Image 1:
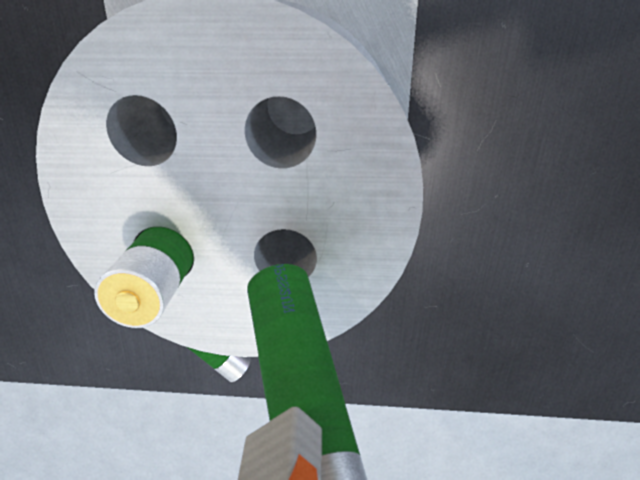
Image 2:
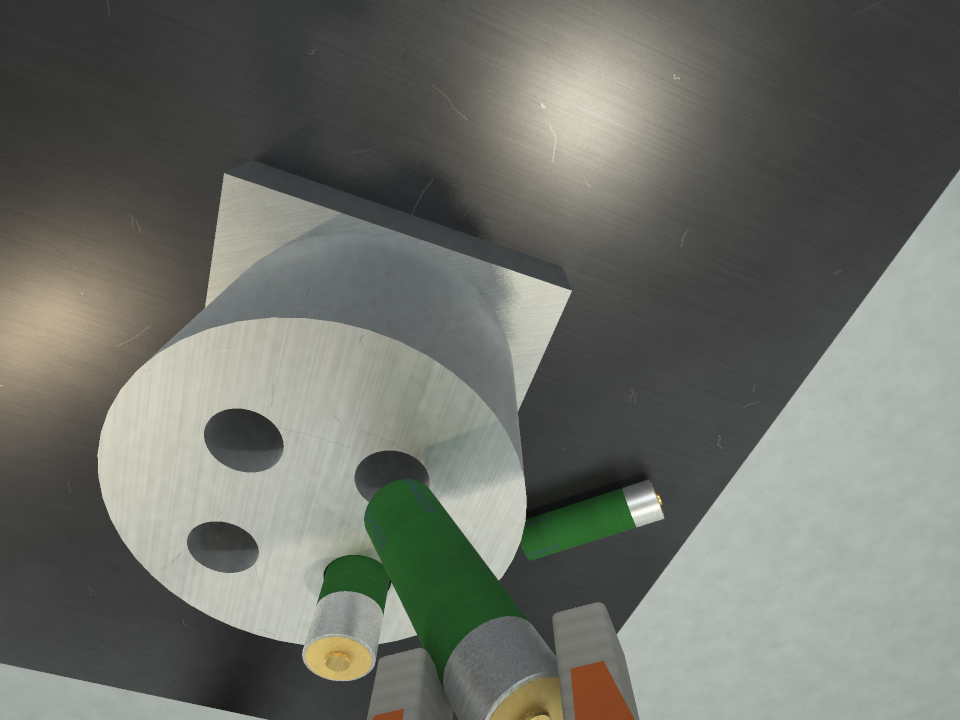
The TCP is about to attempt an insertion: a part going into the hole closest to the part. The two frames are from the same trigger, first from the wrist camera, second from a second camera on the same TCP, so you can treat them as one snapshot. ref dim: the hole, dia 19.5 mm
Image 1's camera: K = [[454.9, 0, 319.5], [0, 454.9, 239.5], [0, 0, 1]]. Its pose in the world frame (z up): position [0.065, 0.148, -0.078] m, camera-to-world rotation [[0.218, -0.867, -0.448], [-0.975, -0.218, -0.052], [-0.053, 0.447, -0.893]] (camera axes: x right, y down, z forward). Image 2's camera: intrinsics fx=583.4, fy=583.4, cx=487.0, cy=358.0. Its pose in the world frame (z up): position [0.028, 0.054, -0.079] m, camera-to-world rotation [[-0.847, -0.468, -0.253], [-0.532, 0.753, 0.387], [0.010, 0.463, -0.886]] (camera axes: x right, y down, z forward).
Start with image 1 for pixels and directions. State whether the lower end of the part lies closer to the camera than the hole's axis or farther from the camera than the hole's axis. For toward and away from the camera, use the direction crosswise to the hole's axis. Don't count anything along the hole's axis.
farther
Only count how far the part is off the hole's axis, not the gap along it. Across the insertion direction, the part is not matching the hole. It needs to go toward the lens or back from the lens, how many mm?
Toward the lens, 3.8 mm.
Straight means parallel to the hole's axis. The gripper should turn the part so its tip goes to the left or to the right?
So the tip goes to the right.
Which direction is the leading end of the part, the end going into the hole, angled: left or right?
left
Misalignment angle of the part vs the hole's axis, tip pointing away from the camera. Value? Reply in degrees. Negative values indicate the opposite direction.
-16.7
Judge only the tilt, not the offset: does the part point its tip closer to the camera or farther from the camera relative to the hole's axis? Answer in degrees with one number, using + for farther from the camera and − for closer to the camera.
-16.7
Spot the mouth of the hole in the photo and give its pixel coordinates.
(285, 257)
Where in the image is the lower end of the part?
(277, 283)
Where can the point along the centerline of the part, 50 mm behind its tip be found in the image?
(318, 460)
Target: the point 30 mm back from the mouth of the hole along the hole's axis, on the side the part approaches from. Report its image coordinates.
(270, 316)
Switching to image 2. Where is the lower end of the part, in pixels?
(400, 512)
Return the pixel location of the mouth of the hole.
(392, 480)
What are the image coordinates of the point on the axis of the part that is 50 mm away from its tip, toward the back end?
(487, 654)
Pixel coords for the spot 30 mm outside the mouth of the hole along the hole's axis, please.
(373, 571)
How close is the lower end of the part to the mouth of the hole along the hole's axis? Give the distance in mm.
9.1 mm
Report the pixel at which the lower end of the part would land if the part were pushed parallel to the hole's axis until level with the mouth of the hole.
(404, 487)
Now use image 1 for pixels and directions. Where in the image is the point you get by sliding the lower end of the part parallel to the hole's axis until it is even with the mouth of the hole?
(281, 268)
